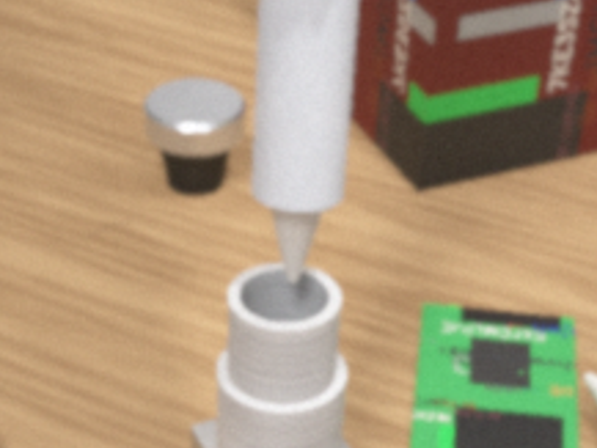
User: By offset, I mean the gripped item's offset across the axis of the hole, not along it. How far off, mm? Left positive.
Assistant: -1.4 mm
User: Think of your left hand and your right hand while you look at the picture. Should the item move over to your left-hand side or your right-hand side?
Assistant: It should move over to the left-hand side.
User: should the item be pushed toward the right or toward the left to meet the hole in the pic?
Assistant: toward the left
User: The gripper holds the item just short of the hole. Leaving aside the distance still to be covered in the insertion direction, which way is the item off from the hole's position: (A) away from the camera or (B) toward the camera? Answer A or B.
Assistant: A
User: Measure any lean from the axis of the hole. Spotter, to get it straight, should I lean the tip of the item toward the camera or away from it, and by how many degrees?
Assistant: Away from the camera, 8°
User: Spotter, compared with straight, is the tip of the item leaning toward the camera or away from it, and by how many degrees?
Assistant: Toward the camera, 8°
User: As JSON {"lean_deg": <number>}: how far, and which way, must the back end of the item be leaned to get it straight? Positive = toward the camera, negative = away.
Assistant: {"lean_deg": 8}
